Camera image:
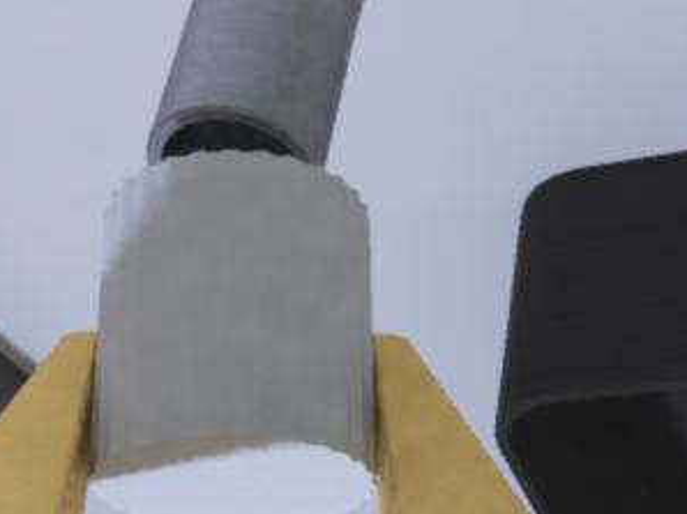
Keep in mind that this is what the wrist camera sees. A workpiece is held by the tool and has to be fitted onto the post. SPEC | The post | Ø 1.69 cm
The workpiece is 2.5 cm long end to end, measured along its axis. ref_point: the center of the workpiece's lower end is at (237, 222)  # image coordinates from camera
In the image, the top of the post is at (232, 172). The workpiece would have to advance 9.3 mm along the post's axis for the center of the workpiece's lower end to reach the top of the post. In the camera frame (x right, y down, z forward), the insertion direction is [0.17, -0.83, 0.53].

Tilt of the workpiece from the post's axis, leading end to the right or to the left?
left
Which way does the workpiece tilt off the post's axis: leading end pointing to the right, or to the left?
left
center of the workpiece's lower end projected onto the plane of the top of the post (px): (257, 146)
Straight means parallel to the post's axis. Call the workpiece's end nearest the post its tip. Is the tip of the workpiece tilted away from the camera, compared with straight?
No
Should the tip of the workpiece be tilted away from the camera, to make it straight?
Yes
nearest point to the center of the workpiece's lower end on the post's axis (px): (212, 248)
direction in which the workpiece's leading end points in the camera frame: [0.00, -0.92, 0.39]
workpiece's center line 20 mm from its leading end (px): (234, 432)
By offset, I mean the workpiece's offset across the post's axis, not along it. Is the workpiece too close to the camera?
Yes.
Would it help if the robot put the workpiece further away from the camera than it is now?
Yes
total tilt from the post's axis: 14°
